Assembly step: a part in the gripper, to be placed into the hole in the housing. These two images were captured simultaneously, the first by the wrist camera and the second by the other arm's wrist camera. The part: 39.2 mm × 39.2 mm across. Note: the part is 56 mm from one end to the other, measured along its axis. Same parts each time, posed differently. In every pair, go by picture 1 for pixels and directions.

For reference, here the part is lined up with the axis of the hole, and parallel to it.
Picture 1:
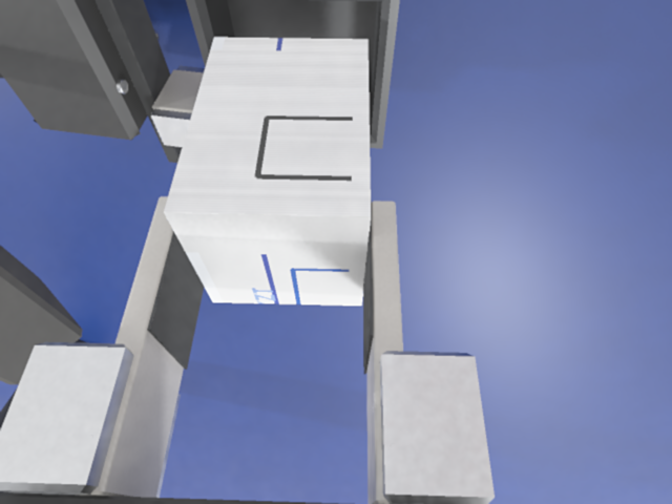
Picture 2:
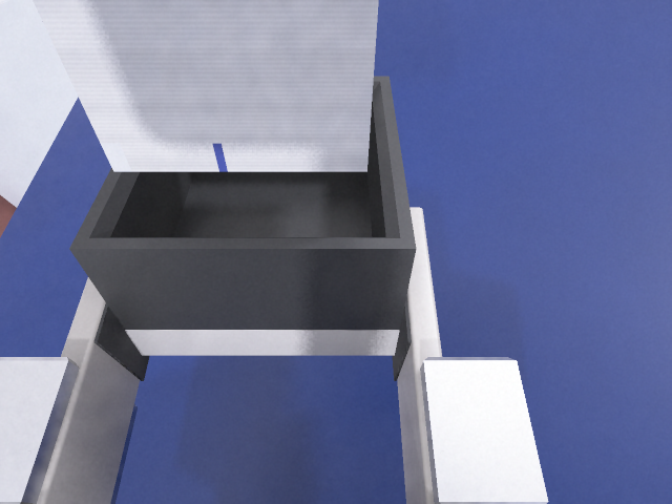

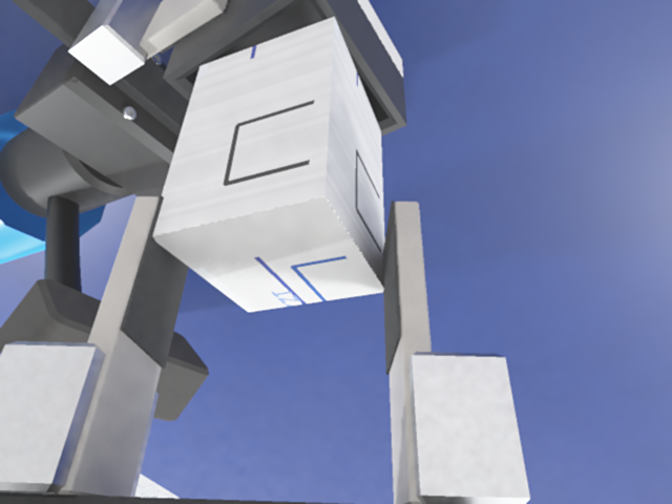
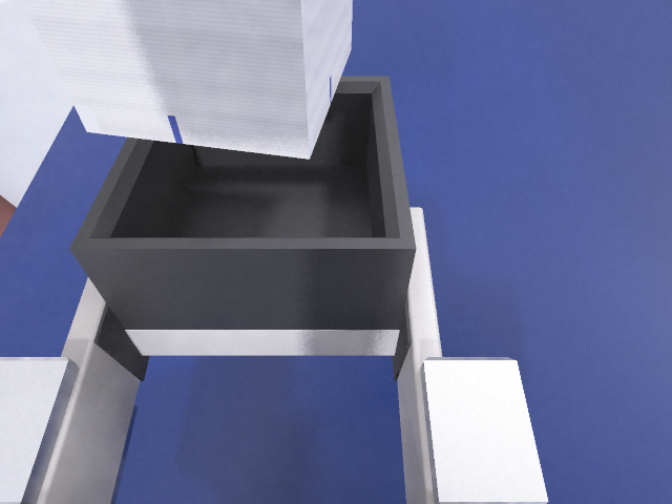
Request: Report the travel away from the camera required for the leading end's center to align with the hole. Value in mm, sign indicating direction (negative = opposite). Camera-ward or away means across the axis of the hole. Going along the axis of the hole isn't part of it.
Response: 8.3

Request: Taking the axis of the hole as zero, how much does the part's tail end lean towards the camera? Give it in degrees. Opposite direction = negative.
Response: 0

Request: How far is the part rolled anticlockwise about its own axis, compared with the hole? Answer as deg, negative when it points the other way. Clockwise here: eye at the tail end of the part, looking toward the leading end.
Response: -11

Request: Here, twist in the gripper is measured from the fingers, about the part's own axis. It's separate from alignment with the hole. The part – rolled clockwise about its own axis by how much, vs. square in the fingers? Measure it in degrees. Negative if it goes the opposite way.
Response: -21
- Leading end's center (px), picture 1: (296, 100)
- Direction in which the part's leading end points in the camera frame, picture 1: [0.03, -0.85, 0.53]

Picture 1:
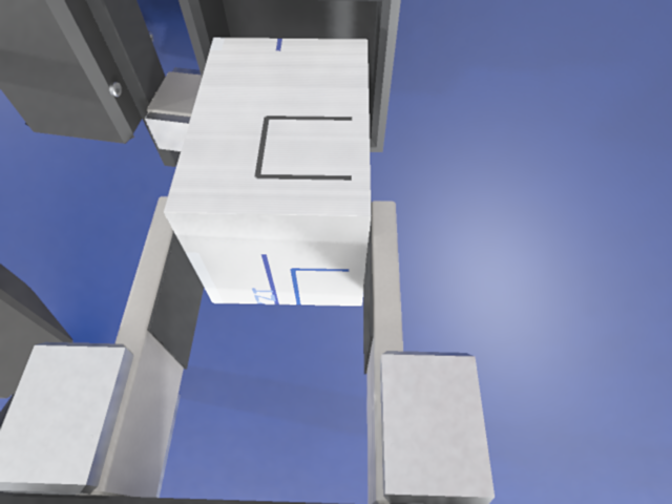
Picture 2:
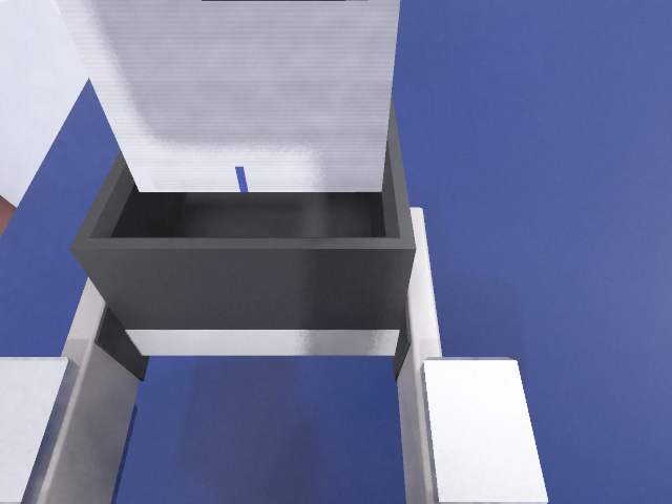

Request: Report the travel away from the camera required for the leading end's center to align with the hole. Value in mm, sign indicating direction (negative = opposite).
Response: -2.5

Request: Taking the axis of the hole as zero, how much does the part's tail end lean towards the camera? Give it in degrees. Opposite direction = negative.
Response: 0

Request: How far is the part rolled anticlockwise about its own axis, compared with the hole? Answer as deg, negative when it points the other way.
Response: 0

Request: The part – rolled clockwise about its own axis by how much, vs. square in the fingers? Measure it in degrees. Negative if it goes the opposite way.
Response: 0
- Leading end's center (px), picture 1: (296, 101)
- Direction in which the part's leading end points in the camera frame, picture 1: [0.02, -0.85, 0.53]

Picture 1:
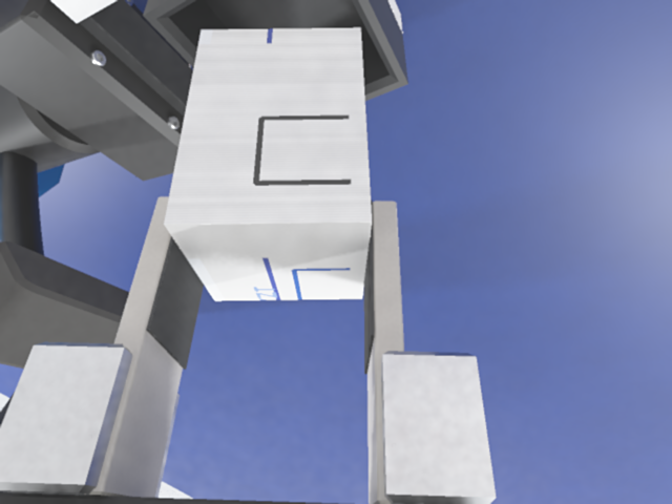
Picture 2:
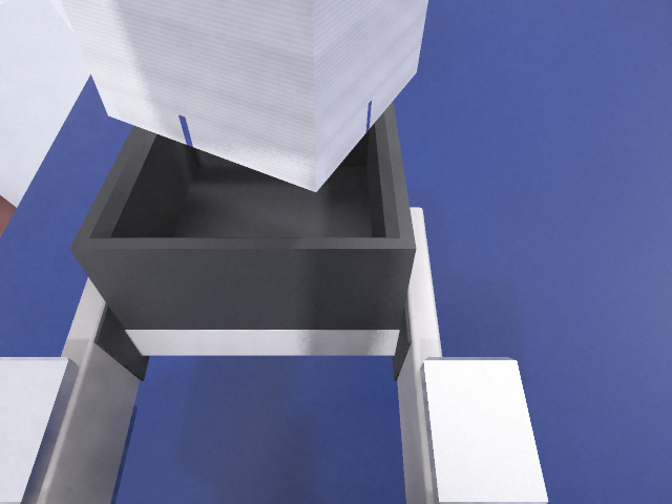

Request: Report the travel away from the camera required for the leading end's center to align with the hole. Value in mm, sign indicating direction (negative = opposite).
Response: -3.5

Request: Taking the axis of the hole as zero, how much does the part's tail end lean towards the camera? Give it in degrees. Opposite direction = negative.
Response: -1

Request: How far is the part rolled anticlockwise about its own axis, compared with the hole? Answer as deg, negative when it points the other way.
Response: -28

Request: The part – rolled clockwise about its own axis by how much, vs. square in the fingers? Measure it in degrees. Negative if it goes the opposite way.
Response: 0
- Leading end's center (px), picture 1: (288, 90)
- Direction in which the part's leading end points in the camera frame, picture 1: [-0.01, -0.89, 0.46]

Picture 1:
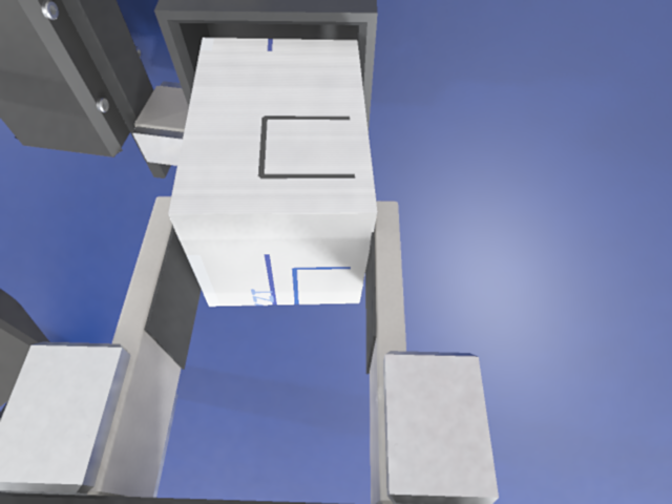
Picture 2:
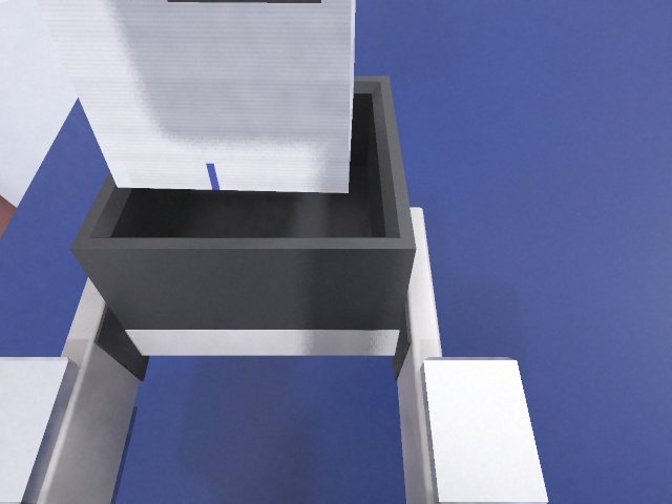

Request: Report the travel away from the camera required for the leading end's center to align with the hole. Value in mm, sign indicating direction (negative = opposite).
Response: 2.2

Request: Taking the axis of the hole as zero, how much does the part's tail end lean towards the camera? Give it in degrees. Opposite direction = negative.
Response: 1

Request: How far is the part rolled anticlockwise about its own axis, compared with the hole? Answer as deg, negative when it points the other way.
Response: -3

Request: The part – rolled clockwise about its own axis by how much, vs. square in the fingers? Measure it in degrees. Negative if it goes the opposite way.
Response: 3
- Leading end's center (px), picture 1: (284, 101)
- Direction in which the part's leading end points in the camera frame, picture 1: [-0.04, -0.84, 0.53]
